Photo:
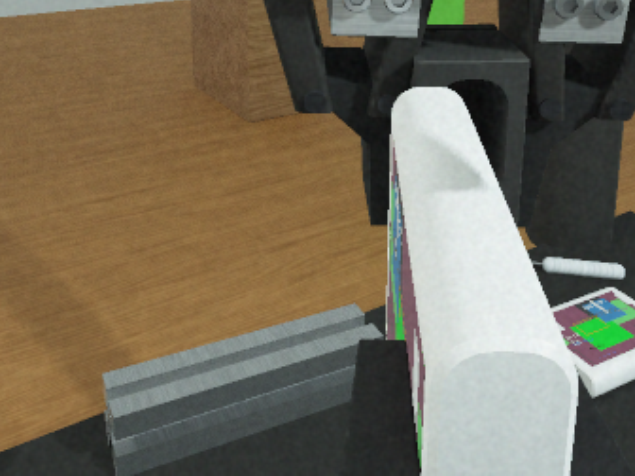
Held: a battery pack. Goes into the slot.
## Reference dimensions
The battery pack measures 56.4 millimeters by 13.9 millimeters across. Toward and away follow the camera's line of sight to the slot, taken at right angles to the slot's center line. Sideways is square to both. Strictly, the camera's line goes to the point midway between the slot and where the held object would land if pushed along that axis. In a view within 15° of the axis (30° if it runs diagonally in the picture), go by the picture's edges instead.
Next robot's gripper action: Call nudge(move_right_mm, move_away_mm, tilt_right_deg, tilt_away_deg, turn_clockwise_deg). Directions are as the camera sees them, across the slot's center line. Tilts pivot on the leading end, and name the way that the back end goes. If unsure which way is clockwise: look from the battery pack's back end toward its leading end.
nudge(8.7, 6.5, 4, 2, 0)

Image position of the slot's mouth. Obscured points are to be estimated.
(466, 211)

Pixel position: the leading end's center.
(424, 223)

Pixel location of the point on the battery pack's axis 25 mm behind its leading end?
(439, 304)

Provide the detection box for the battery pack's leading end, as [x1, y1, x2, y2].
[390, 89, 460, 345]

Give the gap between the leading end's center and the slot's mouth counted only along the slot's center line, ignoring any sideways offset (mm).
9.6 mm

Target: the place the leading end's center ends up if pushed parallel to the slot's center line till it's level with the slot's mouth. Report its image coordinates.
(416, 199)

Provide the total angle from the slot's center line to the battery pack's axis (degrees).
4.2 degrees
